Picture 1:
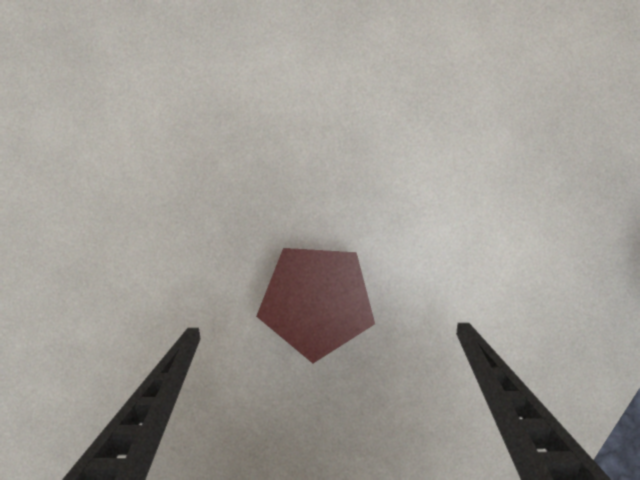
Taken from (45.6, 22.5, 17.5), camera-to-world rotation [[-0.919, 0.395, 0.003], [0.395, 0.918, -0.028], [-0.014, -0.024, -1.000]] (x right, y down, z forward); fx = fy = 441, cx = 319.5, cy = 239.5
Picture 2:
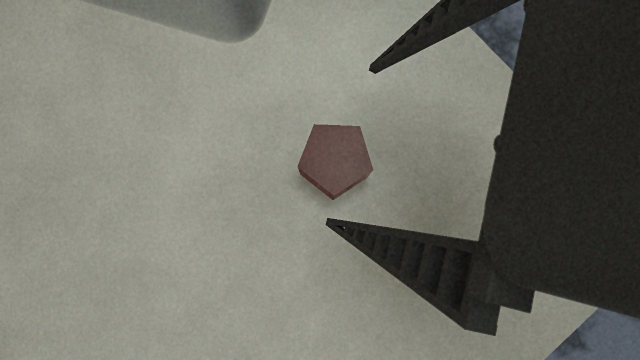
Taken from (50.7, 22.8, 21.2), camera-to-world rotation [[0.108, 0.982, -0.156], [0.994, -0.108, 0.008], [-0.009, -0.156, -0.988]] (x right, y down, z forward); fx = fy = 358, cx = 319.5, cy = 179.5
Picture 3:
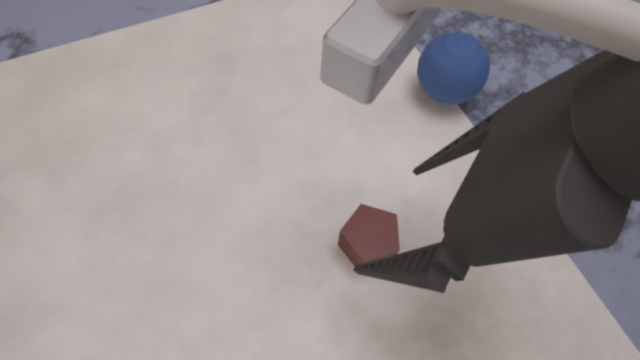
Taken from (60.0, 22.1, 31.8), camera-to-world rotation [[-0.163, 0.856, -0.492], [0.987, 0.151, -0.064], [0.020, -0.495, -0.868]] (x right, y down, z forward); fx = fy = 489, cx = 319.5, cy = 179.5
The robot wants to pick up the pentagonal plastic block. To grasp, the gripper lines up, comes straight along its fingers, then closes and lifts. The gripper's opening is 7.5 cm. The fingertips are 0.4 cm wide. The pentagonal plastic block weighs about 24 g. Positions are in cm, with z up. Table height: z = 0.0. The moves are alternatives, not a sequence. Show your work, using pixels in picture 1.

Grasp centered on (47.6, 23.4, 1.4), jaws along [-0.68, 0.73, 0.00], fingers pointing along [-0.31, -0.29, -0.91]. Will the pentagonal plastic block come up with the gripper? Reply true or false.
Open fingertips: (191, 252) and (379, 336)
Their height above the table: 1.4 cm
Way in: clear.
The fingers overlap it by 1.3 cm from their tips.
Width at the pads: 3.3 cm
Once gripped, the pads press on it about 20° from head-on.
Weight: about 24 g
Center of mass: (317, 297)
The pads can hold that.
Answer: true

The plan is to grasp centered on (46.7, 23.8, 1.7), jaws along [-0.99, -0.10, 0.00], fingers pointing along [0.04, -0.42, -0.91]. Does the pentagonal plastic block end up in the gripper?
Open fingertips: (221, 347) and (405, 245)
Their height above the table: 1.7 cm
Way in: clear.
The fingers overlap it by 1.0 cm from their tips.
Width at the pads: 3.7 cm
Once gripped, the pads press on it about 20° from head-on.
Weight: about 24 g
Center of mass: (317, 297)
The pads can hold that.
Answer: Yes.

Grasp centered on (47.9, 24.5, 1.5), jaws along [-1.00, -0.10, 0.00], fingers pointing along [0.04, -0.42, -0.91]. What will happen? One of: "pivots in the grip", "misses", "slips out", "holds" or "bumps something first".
Open fingertips: (198, 376) and (380, 275)
Their height above the table: 1.5 cm
Way in: clear.
The fingers overlap it by 1.2 cm from their tips.
Width at the pads: 3.3 cm
Once gripped, the pads press on it about 20° from head-on.
Weight: about 24 g
Center of mass: (317, 297)
The pads can hold that.
Answer: holds

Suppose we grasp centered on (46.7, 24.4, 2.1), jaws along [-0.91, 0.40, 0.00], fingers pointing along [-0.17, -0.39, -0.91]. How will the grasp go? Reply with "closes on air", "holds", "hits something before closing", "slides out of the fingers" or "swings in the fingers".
Open fingertips: (211, 311) and (427, 313)
Their height above the table: 2.1 cm
Way in: clear.
The fingers overlap it by 0.5 cm from their tips.
Width at the pads: 3.9 cm
Once gripped, the pads press on it head-on.
Weight: about 24 g
Center of mass: (317, 297)
The pads can hold that.
Answer: holds

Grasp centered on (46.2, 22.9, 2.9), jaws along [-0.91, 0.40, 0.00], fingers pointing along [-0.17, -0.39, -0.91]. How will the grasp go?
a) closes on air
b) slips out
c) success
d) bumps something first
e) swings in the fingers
Open fingertips: (200, 269) and (428, 271)
Their height above the table: 2.9 cm
Way in: clear.
Between the pads: nothing. They close 0.4 cm short of it.
Answer: a

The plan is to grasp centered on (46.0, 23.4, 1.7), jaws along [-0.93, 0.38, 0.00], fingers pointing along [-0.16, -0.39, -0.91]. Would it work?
Open fingertips: (221, 281) and (432, 277)
Their height above the table: 1.7 cm
Way in: clear.
The fingers overlap it by 0.9 cm from their tips.
Width at the pads: 3.5 cm
Once gripped, the pads press on it about 20° from head-on.
Weight: about 24 g
Center of mass: (317, 297)
The pads can hold that.
Answer: Yes.
